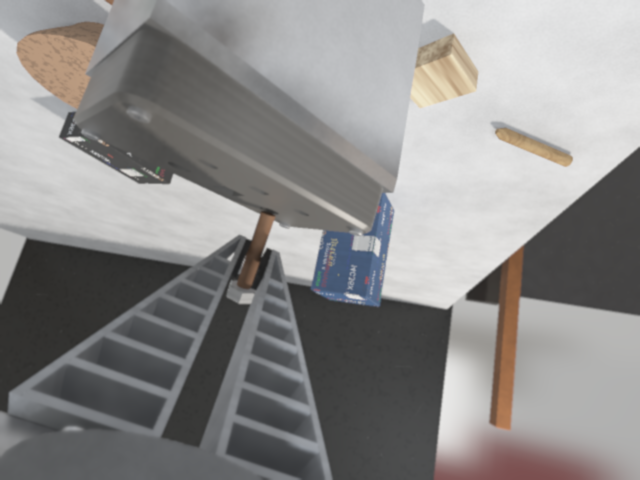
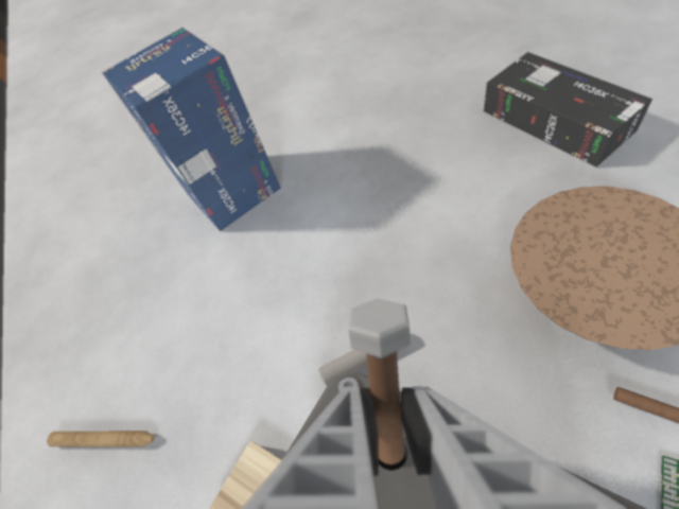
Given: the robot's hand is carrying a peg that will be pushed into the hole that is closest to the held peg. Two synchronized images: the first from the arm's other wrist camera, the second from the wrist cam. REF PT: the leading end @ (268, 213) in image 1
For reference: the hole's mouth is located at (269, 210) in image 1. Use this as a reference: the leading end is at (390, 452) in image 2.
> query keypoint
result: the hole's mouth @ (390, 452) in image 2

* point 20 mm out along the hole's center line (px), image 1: (252, 262)
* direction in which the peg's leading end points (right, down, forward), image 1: [0.35, -0.91, -0.23]
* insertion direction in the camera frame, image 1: [0.29, -0.95, 0.14]
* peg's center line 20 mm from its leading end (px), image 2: (384, 379)
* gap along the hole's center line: 1.2 mm
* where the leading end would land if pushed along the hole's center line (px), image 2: (391, 453)
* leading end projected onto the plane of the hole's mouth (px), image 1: (269, 210)

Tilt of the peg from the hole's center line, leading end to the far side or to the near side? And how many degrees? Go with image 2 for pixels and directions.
22° to the near side

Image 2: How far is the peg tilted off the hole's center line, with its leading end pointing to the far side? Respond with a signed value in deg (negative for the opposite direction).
-22

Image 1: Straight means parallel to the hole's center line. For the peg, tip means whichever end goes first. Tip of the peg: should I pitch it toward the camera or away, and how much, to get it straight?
Away, 22°
